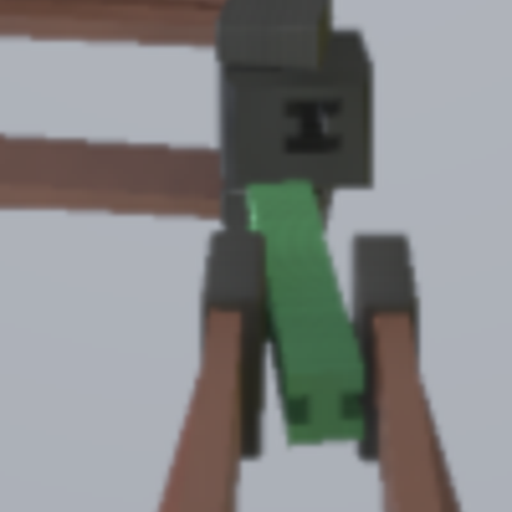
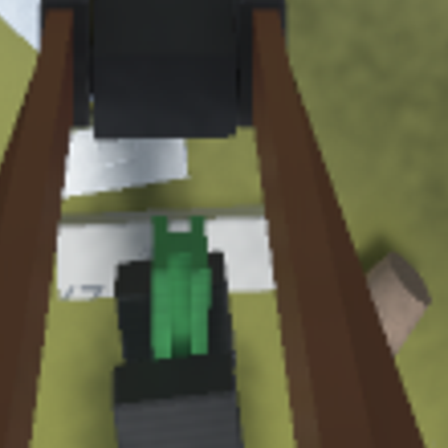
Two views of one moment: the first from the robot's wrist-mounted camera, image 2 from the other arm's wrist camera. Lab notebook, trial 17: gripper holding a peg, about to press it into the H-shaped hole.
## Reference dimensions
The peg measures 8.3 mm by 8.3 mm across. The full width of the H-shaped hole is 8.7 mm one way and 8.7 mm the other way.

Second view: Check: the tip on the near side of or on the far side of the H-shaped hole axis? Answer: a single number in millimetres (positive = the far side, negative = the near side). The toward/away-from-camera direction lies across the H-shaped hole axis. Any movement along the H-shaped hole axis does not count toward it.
-7

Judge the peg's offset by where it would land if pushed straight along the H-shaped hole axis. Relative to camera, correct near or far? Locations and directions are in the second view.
Far

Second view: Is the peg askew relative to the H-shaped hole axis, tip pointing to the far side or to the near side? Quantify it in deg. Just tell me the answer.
2° to the near side

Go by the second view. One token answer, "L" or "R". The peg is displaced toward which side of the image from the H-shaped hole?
R

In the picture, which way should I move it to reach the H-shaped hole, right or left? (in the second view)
left
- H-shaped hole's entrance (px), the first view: (312, 126)
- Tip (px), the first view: (279, 212)
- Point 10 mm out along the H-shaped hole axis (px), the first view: (320, 160)
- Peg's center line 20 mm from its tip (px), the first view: (300, 303)
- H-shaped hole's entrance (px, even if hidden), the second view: (172, 70)
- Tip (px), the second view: (179, 242)
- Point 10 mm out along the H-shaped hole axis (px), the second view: (172, 123)
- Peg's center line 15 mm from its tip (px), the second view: (179, 315)
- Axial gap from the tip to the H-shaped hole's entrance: 24 mm
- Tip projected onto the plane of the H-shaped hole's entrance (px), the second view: (181, 111)
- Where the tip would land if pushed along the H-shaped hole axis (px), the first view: (263, 122)

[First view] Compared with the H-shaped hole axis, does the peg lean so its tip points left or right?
Left

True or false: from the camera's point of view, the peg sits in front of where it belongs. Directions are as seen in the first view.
True

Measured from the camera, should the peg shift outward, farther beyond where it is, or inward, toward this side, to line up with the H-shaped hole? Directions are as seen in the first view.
Outward
